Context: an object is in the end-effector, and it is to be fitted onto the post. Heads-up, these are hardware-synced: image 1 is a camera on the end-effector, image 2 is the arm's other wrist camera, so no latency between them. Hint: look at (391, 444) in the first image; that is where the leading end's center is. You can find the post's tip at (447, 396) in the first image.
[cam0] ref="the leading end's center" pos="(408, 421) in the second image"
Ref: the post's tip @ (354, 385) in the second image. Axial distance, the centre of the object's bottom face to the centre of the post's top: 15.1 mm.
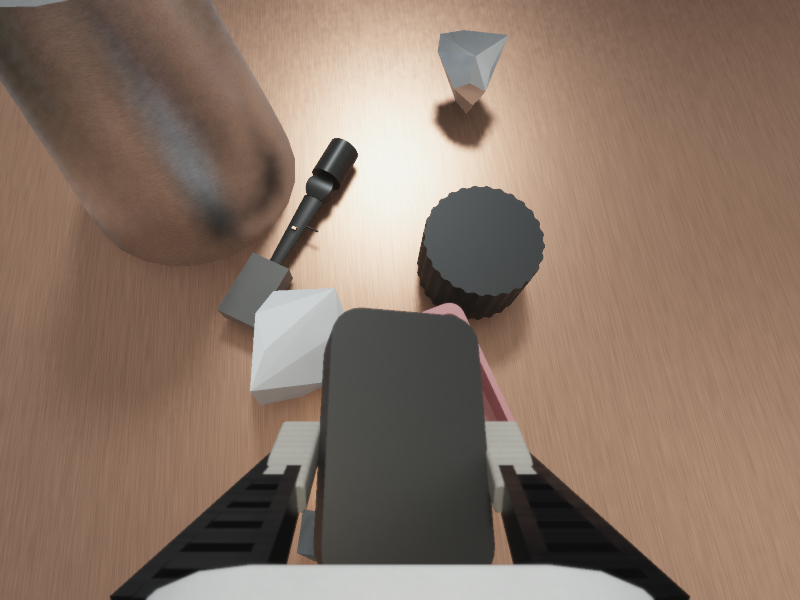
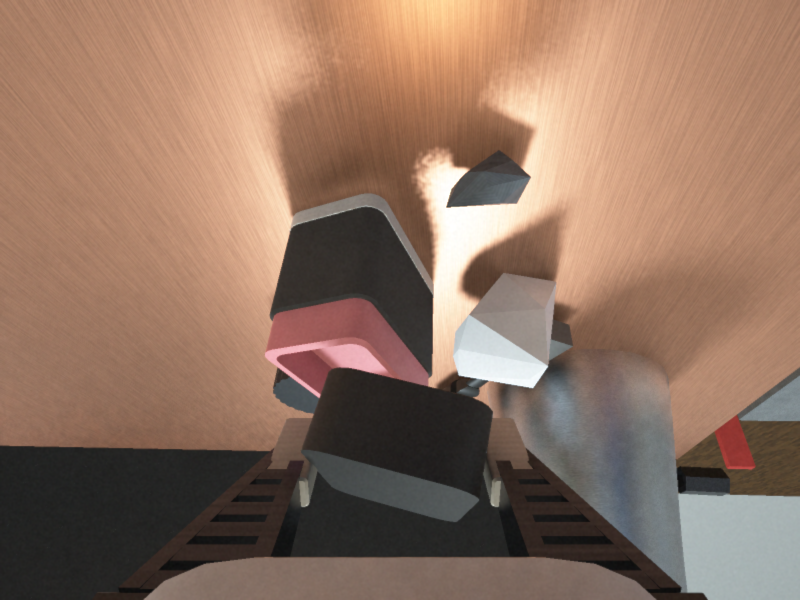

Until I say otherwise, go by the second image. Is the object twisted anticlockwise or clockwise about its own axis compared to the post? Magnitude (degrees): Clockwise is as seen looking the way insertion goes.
Clockwise, 22°

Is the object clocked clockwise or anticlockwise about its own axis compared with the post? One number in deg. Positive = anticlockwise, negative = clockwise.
-22

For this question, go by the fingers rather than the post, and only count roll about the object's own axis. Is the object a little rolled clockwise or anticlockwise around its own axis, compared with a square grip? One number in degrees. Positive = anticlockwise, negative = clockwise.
1

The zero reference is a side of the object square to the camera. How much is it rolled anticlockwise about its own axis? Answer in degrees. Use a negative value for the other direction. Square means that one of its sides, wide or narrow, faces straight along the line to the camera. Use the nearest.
4

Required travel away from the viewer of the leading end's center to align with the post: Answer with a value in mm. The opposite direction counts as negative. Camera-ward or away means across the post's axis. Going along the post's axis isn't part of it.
15.0

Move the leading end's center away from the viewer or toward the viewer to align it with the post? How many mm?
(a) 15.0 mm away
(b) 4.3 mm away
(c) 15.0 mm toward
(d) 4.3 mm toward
a

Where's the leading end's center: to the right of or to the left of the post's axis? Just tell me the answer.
Right

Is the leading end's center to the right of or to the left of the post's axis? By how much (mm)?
Right, 15.5 mm

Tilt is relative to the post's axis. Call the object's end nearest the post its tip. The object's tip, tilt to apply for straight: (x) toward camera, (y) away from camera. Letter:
y

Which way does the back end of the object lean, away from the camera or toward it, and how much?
Away from the camera, 5 degrees.

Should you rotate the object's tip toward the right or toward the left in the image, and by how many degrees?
Toward the left, 11°

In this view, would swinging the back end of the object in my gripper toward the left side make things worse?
Yes
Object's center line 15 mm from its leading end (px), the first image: (407, 435)
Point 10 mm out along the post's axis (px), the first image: (452, 391)
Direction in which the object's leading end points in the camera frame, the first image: [-0.25, 0.39, 0.89]
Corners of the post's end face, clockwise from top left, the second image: (257, 352), (361, 334), (431, 411), (348, 420)
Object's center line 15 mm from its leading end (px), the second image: (393, 482)
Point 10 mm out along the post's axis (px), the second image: (350, 418)
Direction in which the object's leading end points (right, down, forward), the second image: [0.25, -0.84, 0.48]
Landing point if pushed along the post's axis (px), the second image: (410, 366)
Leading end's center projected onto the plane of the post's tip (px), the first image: (389, 447)
